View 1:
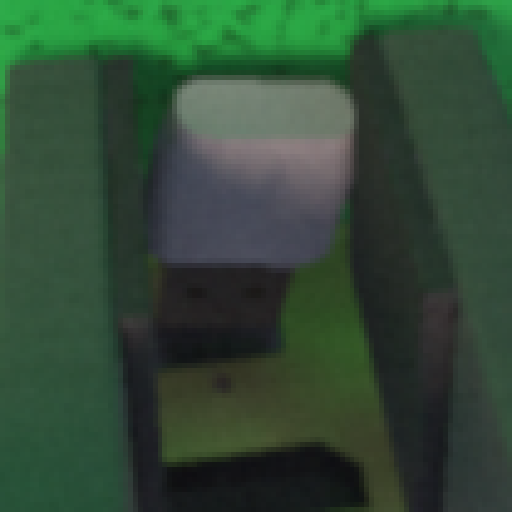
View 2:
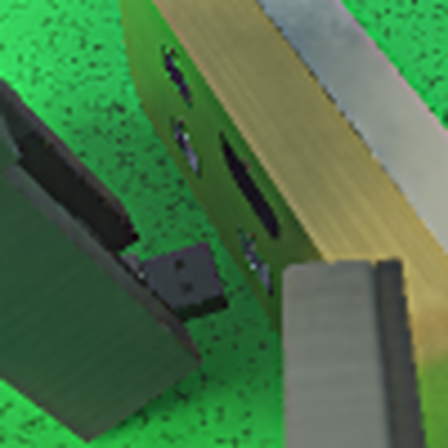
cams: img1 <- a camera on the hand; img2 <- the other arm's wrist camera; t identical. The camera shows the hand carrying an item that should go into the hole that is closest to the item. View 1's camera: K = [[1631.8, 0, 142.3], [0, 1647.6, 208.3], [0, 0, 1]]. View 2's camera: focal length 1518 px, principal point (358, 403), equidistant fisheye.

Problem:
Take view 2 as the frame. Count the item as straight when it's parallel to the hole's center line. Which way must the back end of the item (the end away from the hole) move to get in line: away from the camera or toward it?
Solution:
Toward it
